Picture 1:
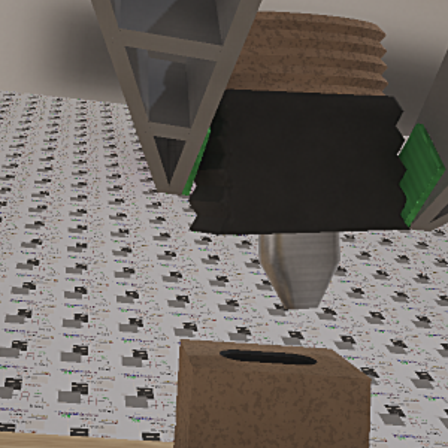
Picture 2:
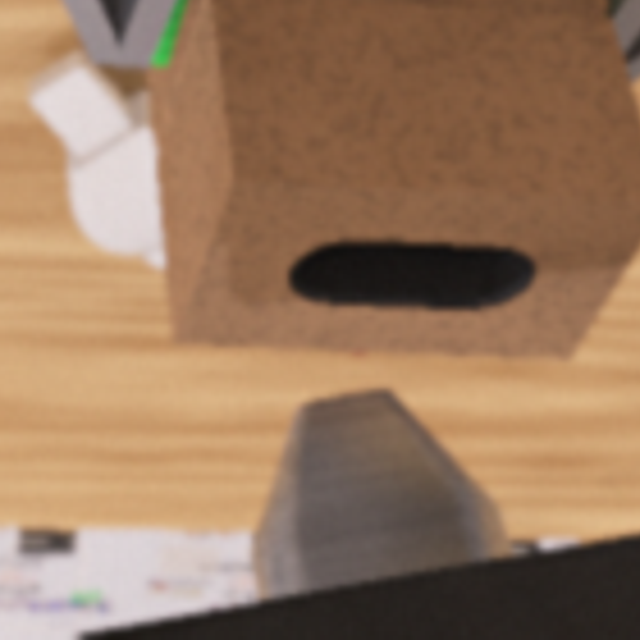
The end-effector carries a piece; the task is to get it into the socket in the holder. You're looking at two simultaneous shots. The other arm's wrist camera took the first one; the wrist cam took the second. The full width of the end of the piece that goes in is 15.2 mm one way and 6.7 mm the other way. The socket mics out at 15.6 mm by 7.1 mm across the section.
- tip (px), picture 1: (301, 307)
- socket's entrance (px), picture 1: (268, 357)
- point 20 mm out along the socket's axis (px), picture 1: (273, 238)
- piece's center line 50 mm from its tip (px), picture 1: (291, 25)
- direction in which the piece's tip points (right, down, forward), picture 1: [0.01, 0.99, -0.12]
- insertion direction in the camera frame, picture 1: [-0.07, 0.99, -0.12]
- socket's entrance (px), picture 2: (412, 275)
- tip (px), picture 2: (344, 403)
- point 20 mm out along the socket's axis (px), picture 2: (473, 590)
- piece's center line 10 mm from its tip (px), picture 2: (383, 568)
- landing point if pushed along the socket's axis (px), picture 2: (325, 279)
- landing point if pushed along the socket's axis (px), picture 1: (299, 357)
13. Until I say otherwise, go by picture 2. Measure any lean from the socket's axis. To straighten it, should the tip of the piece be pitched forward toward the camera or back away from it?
The tip should be pitched back away from the camera.
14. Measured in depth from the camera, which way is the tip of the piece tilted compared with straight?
Toward the camera
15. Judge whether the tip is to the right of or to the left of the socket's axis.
left
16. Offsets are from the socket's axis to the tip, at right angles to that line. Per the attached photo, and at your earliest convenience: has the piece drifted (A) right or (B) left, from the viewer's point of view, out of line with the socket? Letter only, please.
B
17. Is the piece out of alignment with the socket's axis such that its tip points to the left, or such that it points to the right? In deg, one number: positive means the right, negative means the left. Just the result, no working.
-4
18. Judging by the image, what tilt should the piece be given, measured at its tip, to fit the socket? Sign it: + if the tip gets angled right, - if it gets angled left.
4°
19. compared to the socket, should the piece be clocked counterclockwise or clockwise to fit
clockwise
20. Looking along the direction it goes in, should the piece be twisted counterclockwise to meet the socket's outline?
No.
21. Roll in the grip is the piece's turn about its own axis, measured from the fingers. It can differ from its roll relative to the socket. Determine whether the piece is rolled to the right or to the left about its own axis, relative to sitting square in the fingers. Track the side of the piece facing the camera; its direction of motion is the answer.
left
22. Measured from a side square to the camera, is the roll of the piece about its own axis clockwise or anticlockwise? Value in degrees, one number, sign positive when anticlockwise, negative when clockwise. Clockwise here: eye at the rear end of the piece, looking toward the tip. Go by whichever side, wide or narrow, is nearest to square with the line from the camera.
-4
